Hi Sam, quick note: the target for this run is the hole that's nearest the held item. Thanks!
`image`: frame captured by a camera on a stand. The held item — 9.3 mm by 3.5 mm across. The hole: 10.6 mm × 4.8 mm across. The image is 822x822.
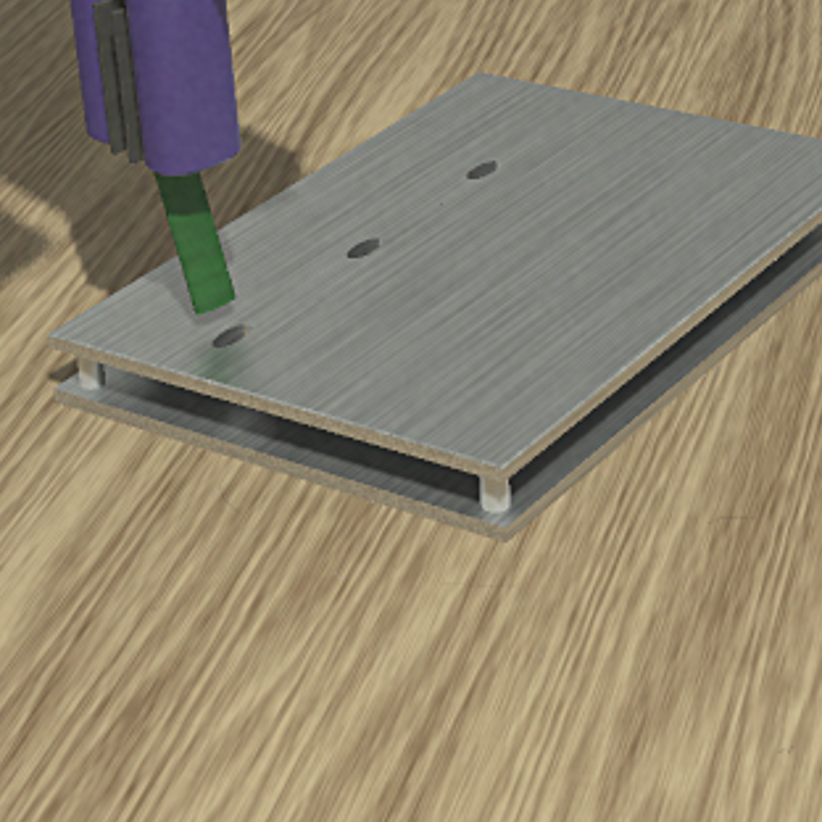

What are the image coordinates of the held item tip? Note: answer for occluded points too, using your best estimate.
(215, 305)

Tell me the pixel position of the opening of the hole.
(231, 335)

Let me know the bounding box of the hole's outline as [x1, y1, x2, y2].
[211, 324, 251, 347]

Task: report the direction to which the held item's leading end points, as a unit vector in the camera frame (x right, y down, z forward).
[0.26, 0.93, 0.25]

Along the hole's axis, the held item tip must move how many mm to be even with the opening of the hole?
4.2 mm

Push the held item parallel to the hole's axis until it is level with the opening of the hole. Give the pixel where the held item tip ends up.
(217, 325)

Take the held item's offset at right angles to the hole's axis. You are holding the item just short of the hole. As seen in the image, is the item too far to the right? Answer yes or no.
No

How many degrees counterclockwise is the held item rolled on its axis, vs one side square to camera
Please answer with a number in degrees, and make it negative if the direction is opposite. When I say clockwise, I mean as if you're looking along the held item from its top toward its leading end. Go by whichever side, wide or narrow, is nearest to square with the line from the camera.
28

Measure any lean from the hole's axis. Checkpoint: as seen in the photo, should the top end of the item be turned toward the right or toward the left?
right

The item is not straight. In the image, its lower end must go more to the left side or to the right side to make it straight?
left

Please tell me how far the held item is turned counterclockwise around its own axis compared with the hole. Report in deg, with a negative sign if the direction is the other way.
-18

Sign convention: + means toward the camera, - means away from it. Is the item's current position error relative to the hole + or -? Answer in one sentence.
The error is -.

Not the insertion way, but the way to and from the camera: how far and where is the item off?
4.9 mm too far from the camera

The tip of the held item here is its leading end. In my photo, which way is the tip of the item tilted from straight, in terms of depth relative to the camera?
Toward the camera

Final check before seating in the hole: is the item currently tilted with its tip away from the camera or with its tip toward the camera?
It is tilted with its tip 10° toward the camera.
